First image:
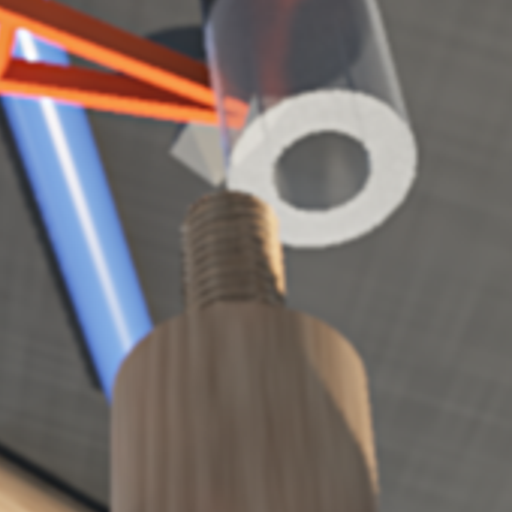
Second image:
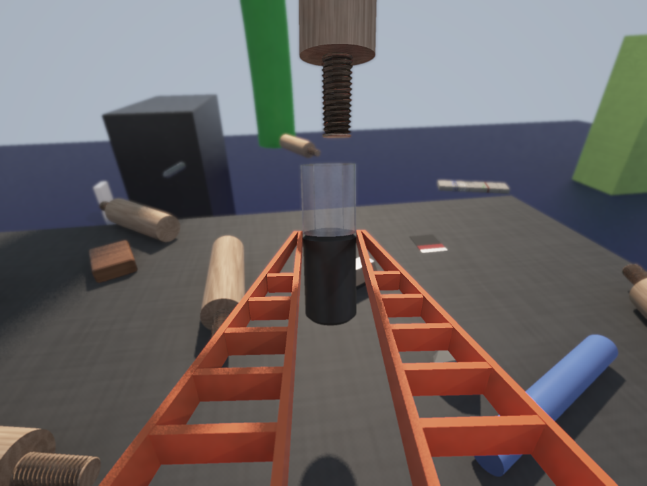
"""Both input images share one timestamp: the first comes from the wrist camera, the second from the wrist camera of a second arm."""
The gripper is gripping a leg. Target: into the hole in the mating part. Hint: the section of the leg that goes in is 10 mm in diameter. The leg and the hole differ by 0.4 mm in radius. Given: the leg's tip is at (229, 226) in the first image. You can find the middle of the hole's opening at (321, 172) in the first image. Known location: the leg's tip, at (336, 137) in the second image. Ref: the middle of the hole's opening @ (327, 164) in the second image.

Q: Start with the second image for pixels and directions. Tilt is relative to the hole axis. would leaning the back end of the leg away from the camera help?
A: yes
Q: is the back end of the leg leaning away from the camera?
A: no
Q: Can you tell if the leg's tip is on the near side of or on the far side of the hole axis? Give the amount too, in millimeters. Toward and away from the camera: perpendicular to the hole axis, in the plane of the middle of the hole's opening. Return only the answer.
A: near side, 10.1 mm
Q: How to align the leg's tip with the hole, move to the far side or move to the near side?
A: far side
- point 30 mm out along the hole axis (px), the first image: (365, 378)
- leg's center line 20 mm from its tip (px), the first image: (237, 368)
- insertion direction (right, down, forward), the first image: [-0.09, -0.81, 0.57]
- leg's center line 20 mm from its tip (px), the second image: (337, 70)
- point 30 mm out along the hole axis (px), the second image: (326, 75)
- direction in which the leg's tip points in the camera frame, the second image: [0.00, 0.97, 0.24]
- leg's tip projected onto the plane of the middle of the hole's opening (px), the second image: (337, 162)
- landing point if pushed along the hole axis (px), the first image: (221, 174)
